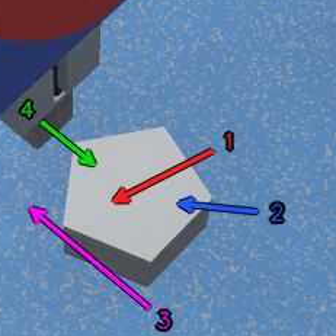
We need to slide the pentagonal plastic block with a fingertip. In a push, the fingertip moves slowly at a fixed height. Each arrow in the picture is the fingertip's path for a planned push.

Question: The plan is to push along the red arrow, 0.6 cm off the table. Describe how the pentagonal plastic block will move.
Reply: It slides, and turns counterclockwise by about 30° (seen from above).
